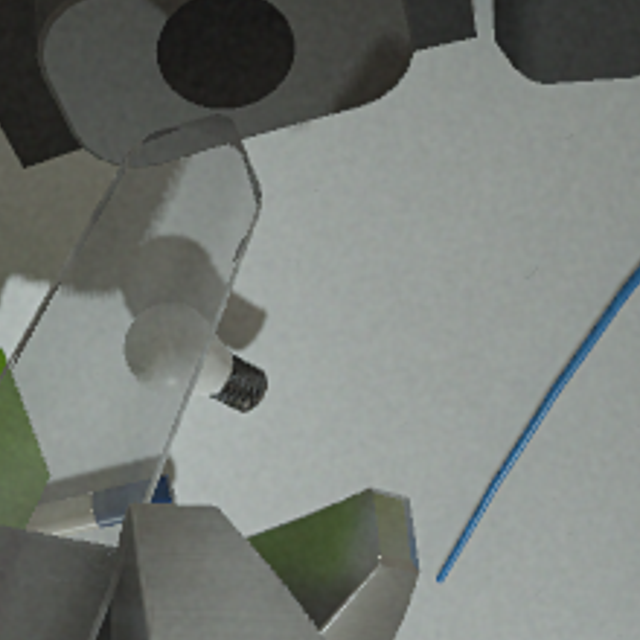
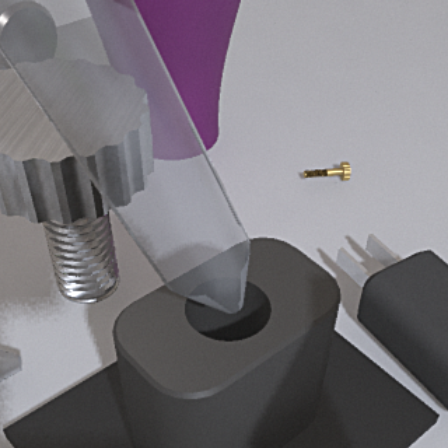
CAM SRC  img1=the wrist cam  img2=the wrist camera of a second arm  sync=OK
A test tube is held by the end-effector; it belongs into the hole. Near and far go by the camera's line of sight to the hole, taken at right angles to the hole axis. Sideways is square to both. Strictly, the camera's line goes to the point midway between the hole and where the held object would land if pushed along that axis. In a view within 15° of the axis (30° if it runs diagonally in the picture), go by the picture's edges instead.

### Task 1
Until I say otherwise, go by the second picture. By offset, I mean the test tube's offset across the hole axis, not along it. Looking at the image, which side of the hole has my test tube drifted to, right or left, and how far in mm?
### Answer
Right, 1.0 mm
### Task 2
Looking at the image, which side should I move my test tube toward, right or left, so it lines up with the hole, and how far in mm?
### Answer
Left, 1.0 mm
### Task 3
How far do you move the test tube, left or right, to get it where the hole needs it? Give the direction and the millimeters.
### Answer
1.0 mm left
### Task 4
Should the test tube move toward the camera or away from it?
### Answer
away
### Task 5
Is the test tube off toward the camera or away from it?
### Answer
toward
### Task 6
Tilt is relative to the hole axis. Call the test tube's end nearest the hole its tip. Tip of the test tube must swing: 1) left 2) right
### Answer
1
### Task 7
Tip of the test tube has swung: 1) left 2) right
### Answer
2
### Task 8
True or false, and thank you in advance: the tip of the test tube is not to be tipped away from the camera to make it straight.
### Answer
True
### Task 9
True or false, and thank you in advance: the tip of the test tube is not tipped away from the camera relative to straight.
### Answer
False
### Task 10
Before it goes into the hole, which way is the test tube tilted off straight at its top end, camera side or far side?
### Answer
Camera side
